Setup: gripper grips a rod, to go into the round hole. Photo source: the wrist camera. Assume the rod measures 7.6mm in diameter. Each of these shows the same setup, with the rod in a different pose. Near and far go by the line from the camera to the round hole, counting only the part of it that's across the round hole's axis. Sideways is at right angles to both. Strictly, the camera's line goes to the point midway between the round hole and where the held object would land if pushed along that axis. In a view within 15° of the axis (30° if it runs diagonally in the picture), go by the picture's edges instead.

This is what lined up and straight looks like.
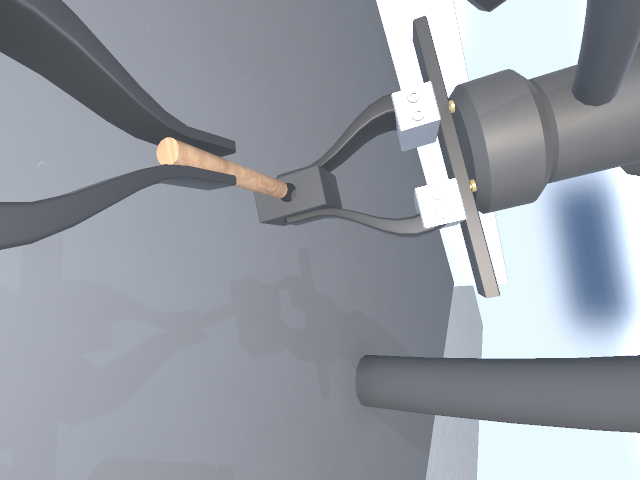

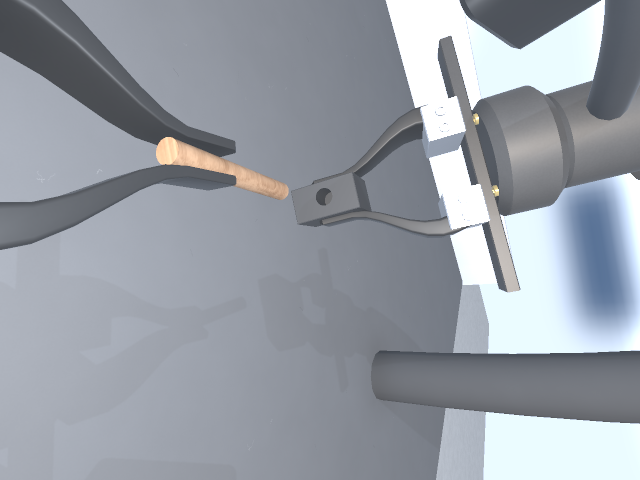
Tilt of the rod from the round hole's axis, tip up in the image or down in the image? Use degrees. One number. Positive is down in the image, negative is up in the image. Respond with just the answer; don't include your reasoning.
1

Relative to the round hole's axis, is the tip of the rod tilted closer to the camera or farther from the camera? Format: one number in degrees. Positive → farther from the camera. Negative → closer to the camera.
0
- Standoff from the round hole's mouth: 29.1 mm

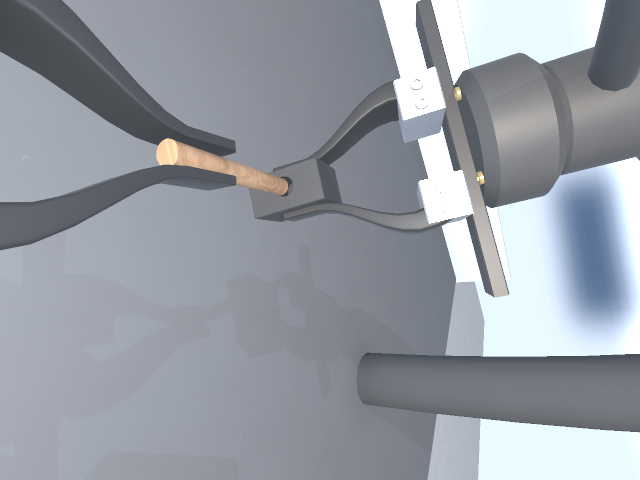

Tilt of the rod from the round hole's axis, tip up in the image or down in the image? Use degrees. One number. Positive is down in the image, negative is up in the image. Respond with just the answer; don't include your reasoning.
-1

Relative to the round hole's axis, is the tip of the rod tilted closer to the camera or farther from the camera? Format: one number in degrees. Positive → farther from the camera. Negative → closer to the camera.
0
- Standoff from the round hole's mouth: 0.2 mm

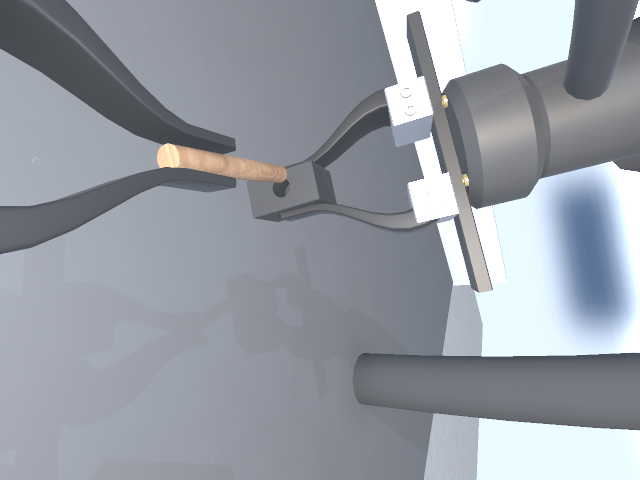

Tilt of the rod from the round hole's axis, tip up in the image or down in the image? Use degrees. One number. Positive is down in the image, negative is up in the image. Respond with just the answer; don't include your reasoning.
-7

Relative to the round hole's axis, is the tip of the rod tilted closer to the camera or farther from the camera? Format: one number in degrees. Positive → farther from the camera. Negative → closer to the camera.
3
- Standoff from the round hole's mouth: 7.5 mm

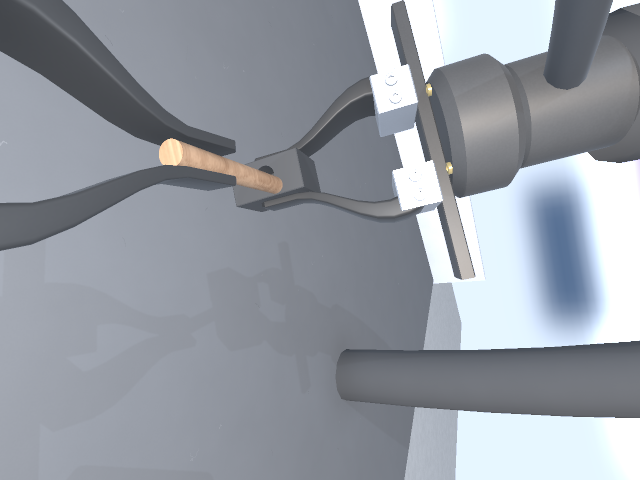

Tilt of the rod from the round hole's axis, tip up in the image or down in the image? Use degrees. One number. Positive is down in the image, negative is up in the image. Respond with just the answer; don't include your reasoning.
-2

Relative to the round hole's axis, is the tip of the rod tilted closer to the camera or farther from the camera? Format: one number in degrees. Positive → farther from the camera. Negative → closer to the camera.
1
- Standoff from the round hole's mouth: 2.6 mm

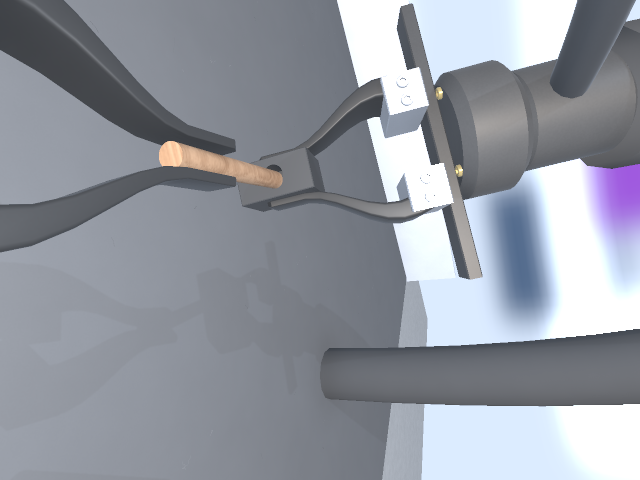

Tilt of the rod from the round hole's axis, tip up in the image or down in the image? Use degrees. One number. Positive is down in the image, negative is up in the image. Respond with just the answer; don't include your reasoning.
-7

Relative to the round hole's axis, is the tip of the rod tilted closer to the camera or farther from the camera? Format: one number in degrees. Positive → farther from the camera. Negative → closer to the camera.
-2
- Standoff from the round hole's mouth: 0.6 mm
